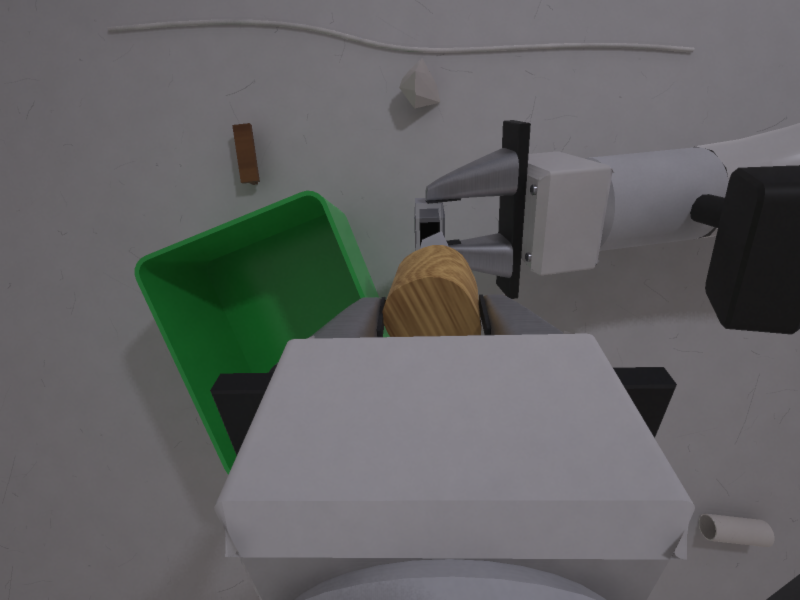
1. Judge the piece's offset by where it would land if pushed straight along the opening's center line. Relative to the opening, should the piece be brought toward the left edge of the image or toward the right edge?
It should be brought toward the left edge.

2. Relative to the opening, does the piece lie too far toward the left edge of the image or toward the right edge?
It lies too far toward the right edge.

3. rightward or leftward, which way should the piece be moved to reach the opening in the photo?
leftward

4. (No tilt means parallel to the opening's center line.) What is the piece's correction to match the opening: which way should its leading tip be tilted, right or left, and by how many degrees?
Left, 5 degrees

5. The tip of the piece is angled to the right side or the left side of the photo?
It is angled to the right side.

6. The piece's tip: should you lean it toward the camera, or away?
toward

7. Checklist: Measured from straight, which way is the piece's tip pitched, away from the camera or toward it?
The tip is pitched 2° away from the camera.

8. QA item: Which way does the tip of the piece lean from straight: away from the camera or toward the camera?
The tip leans 2° away from the camera.

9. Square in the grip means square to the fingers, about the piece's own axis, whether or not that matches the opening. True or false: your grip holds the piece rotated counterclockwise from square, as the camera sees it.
True

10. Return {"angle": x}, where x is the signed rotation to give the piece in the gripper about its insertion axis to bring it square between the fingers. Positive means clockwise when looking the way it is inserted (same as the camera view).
{"angle": 25}

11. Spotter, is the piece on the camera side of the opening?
Yes

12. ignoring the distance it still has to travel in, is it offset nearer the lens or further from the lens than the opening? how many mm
nearer the lens, 1.3 mm

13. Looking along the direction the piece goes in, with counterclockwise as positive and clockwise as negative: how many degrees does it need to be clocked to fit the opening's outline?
-25°
